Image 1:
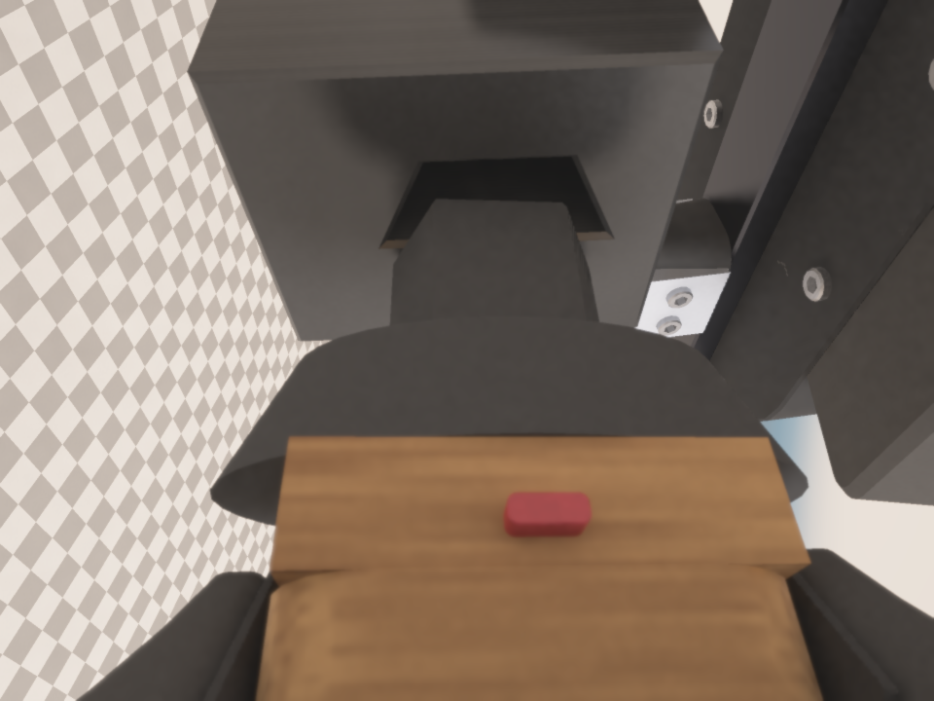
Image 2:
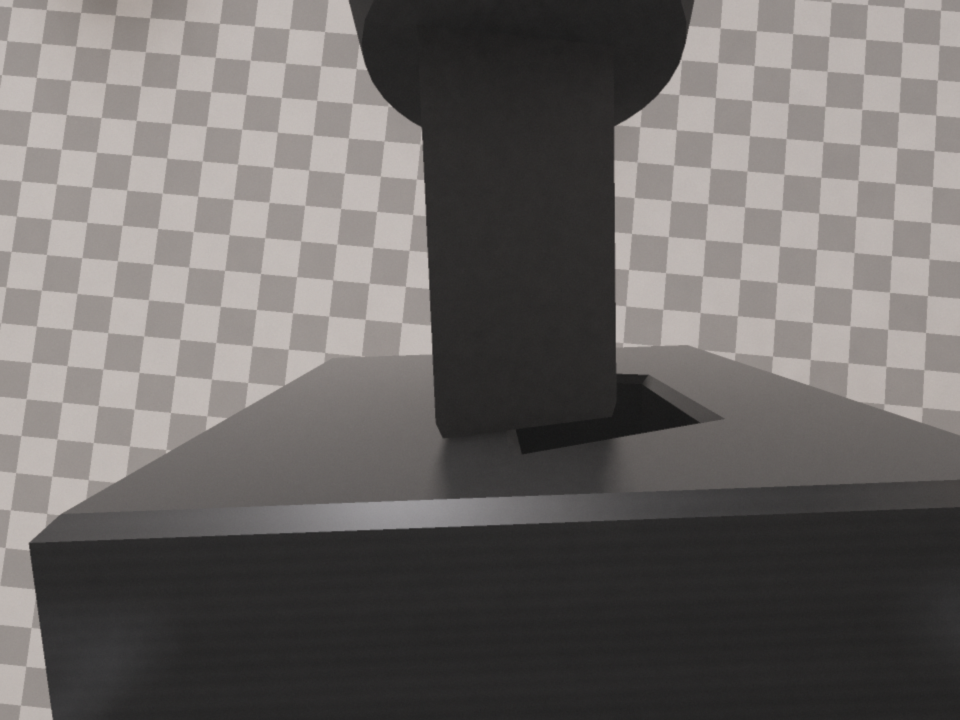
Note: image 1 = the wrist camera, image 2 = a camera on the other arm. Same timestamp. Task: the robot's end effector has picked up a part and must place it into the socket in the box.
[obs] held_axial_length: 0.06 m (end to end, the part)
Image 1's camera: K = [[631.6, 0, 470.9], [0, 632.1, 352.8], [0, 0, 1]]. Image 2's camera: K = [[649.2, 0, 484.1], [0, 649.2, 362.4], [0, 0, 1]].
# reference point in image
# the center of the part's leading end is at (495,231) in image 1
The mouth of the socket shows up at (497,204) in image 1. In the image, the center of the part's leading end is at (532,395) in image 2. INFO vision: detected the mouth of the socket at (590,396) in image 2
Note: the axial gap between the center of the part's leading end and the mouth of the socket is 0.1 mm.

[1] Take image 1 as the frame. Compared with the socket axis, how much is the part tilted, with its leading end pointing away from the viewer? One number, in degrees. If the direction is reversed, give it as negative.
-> 0
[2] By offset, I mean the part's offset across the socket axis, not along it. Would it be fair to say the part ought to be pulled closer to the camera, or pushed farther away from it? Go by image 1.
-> pulled
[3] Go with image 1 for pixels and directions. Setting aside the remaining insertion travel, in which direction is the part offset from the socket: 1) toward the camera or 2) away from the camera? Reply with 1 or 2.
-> 2
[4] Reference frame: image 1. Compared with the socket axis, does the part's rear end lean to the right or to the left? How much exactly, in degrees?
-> 0 deg
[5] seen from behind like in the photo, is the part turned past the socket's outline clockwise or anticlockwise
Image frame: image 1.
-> clockwise
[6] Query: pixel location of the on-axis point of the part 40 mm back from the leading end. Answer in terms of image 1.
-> (520,553)
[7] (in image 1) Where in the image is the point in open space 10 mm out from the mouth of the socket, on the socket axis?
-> (502,265)
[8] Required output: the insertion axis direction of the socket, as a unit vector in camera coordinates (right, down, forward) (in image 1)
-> [-0.03, -0.81, 0.58]
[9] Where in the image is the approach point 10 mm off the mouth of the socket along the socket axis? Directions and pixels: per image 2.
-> (588,257)
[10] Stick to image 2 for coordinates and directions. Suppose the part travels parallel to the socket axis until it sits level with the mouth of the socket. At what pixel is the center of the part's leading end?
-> (532,397)
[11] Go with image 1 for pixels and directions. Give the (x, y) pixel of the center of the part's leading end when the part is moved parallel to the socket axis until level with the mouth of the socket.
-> (495,230)
